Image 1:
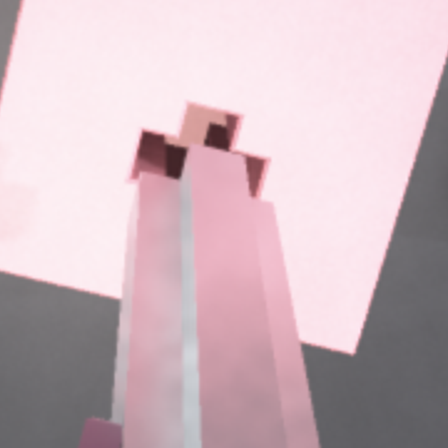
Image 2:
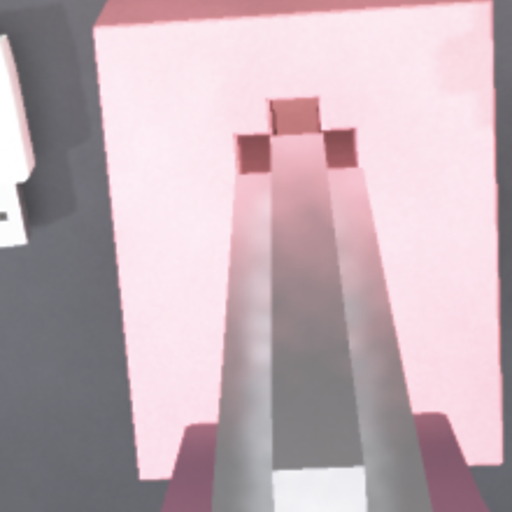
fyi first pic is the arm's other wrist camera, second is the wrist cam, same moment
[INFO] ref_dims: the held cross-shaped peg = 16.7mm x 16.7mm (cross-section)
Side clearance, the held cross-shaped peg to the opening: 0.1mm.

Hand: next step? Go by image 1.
It's lined up and straight, so push it straight in.

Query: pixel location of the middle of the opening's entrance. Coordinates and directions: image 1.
(197, 170)

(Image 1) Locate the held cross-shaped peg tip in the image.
(200, 211)

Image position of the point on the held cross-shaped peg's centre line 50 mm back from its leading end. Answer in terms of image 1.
(210, 410)

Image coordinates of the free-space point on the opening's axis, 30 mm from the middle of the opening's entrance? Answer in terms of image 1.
(203, 257)

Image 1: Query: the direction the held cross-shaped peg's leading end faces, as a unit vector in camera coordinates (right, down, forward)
[0.05, -0.27, 0.96]

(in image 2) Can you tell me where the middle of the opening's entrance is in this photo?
(298, 156)

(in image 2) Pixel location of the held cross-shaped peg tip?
(300, 195)

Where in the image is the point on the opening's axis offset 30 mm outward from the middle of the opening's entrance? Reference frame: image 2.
(302, 237)

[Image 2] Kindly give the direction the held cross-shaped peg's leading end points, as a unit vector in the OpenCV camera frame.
[0.04, -0.26, 0.96]

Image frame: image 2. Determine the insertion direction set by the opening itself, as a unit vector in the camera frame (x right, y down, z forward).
[0.04, -0.26, 0.96]

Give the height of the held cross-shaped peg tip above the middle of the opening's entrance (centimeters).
1.56 cm

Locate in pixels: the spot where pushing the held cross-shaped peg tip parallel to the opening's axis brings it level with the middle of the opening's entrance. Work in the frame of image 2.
(298, 156)

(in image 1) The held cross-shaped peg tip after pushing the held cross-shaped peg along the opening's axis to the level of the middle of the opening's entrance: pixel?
(197, 170)
